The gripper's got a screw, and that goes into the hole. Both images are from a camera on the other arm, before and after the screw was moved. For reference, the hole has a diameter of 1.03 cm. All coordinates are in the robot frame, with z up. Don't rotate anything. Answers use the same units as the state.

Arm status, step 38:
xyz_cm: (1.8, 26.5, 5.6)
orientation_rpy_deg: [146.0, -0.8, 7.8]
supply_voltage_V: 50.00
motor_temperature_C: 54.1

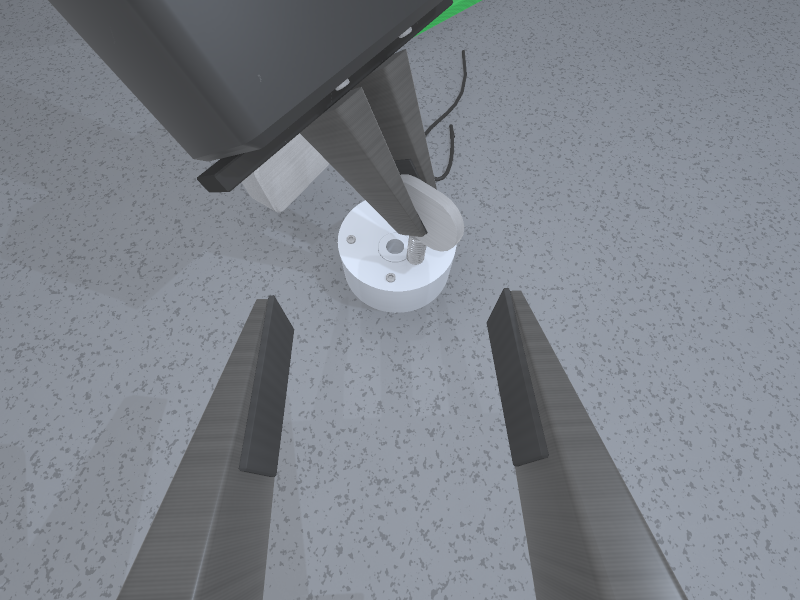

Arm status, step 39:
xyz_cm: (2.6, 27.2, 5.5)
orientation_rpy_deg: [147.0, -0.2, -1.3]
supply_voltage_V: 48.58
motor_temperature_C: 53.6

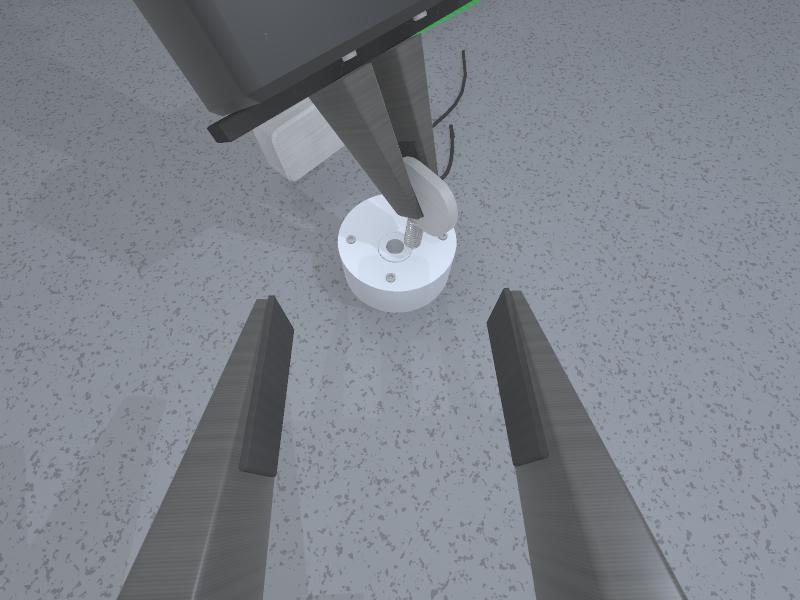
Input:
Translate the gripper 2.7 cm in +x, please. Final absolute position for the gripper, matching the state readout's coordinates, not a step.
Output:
(5.3, 27.2, 5.5)
